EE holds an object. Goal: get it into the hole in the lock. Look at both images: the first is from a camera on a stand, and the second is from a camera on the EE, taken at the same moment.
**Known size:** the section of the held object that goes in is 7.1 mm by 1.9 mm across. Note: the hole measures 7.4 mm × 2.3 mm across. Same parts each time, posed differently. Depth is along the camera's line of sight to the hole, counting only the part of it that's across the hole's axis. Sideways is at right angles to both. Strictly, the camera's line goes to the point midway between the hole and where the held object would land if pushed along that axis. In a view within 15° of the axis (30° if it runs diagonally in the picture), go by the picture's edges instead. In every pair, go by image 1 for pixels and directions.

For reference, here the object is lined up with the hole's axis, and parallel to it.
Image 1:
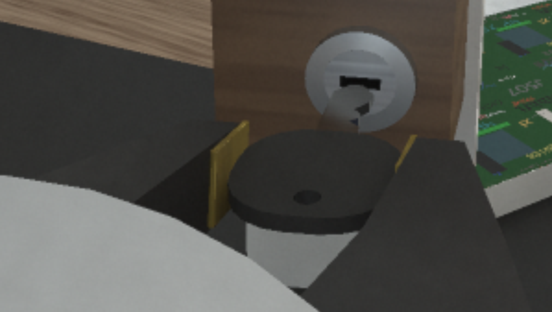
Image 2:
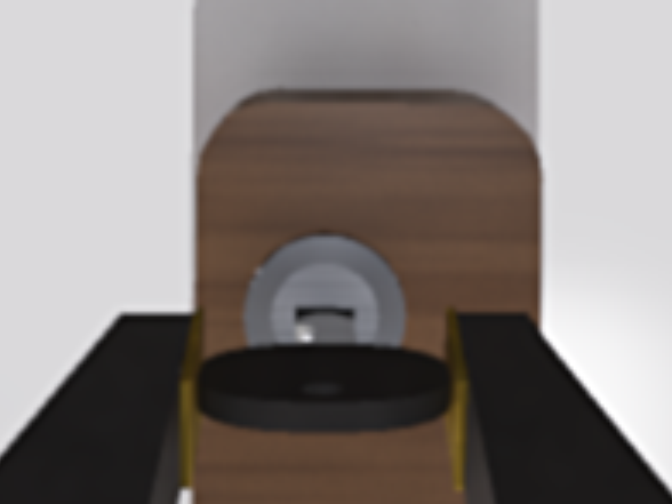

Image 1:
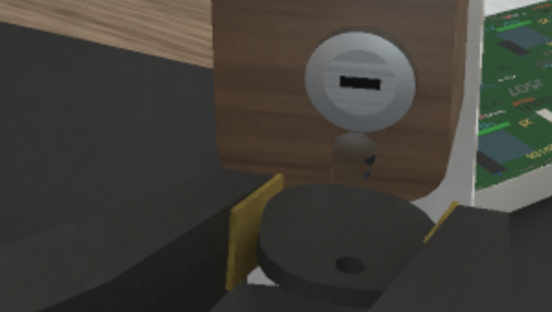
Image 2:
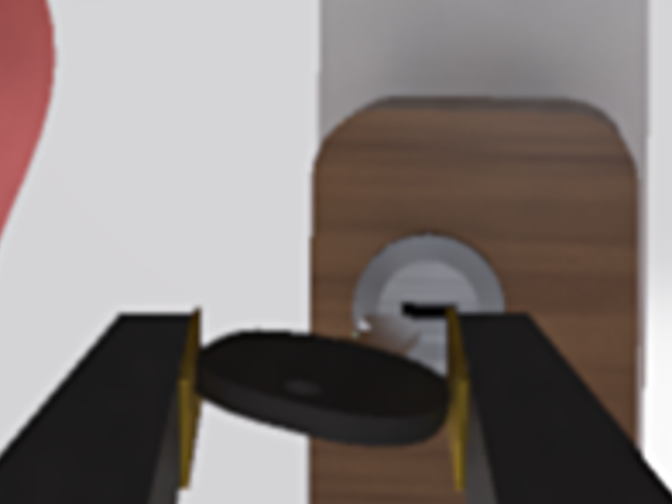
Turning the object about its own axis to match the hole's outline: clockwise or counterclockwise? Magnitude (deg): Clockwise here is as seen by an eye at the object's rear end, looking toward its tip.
Counterclockwise, 10°

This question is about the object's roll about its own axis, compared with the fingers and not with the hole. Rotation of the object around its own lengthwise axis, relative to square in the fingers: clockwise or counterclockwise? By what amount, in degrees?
Clockwise, 10°

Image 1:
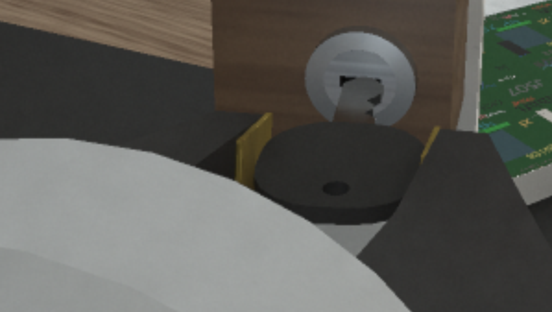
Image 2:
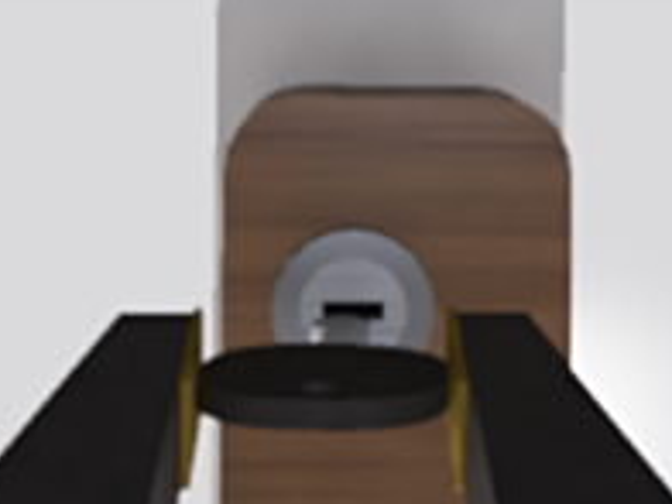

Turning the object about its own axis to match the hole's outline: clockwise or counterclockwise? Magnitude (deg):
0°

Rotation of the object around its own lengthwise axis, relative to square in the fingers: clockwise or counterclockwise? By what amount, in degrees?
0°

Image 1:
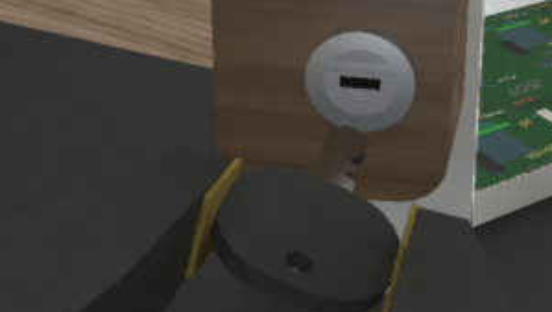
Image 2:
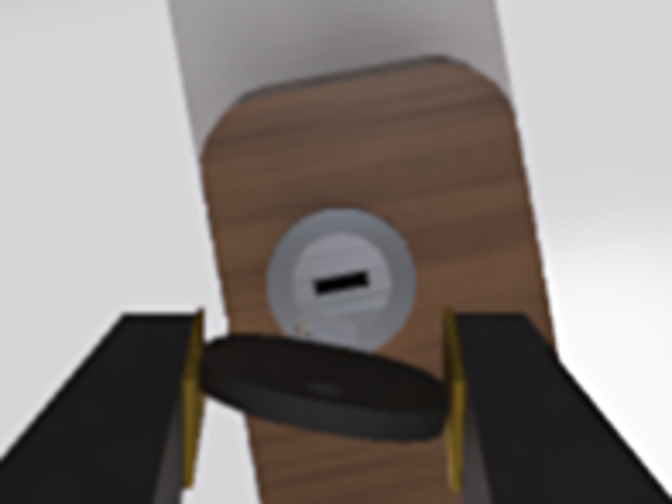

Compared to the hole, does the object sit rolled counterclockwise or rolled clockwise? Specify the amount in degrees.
Clockwise, 21°

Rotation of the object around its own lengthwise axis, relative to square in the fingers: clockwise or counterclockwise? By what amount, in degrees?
Clockwise, 10°

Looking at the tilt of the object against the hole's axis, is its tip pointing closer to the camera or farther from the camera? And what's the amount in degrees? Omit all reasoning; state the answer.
0°

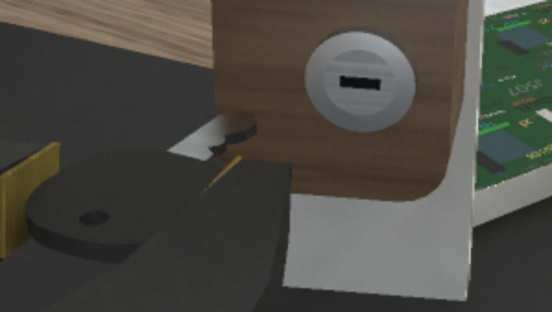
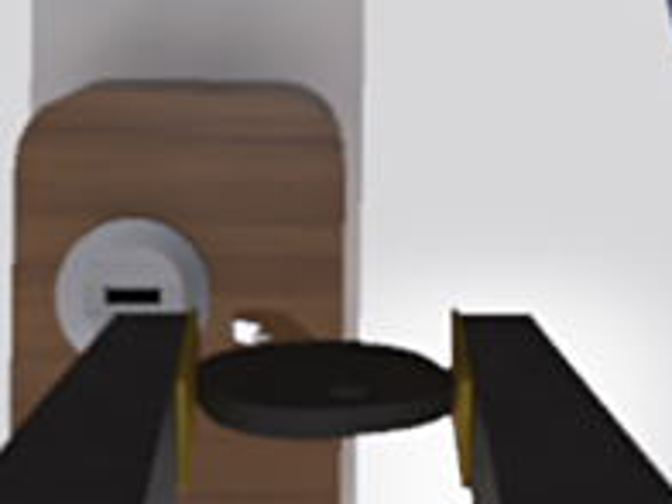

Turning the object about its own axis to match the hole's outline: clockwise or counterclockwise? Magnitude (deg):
0°

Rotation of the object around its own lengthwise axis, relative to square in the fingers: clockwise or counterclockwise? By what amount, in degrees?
0°

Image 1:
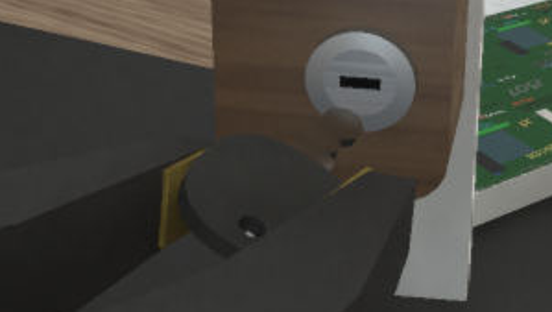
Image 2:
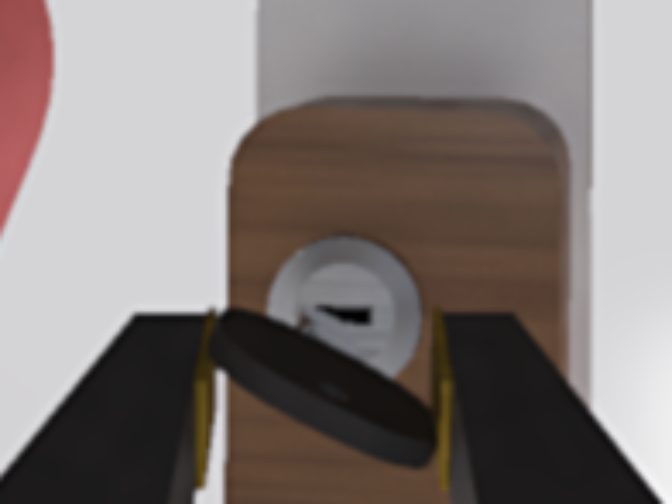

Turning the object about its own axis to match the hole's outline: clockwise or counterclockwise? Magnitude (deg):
Counterclockwise, 27°

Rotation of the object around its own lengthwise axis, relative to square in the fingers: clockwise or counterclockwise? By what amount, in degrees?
Clockwise, 27°
